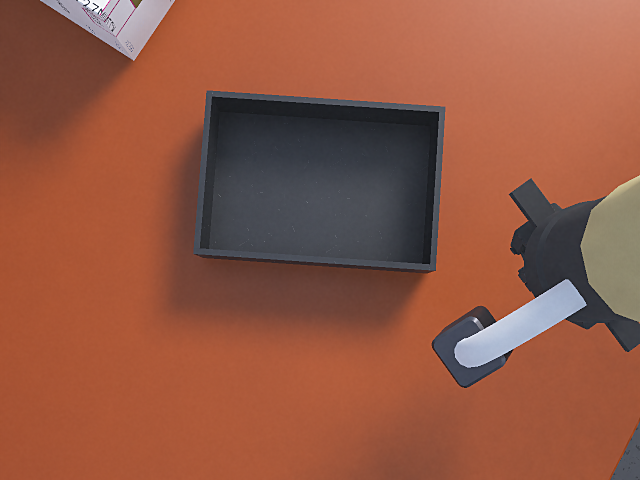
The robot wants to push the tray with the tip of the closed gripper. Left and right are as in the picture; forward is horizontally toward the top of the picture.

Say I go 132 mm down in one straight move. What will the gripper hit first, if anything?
The table
